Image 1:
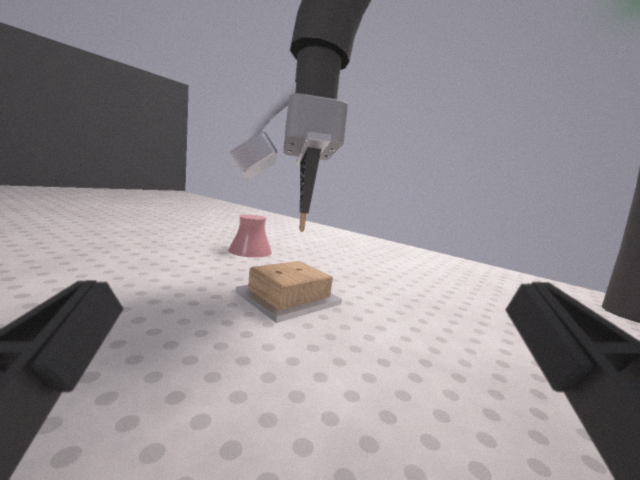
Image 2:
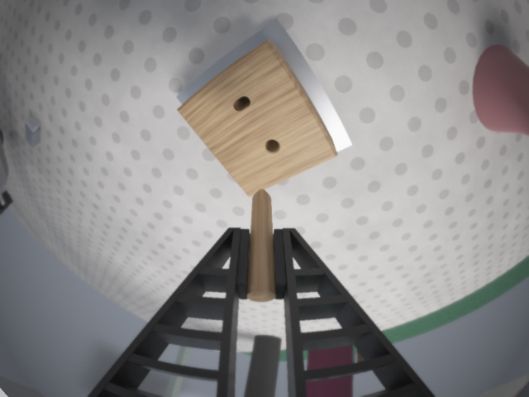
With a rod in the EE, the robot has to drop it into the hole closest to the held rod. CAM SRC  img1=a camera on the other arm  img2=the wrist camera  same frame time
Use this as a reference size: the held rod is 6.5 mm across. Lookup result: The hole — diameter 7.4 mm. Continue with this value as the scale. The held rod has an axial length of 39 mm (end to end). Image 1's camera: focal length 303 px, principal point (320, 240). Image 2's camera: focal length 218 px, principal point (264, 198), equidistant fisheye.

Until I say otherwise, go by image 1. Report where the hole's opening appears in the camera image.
(299, 269)

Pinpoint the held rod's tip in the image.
(301, 232)

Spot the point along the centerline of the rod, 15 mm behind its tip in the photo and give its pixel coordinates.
(303, 218)

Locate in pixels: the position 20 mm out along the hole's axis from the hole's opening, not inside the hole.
(301, 252)

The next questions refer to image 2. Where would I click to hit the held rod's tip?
(261, 192)

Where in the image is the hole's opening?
(272, 146)

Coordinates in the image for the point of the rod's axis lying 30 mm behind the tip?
(261, 265)

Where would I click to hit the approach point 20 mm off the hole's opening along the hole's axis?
(267, 165)

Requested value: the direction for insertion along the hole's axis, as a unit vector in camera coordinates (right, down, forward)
[0.14, -0.62, 0.77]

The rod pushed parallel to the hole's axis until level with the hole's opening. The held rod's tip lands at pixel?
(274, 143)

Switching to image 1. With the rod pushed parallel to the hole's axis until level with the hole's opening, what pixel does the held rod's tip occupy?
(297, 268)

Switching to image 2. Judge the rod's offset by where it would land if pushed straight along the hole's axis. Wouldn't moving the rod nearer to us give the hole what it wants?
No

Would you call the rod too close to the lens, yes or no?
Yes

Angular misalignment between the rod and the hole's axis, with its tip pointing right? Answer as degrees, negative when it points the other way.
-8

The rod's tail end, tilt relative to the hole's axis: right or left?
Right
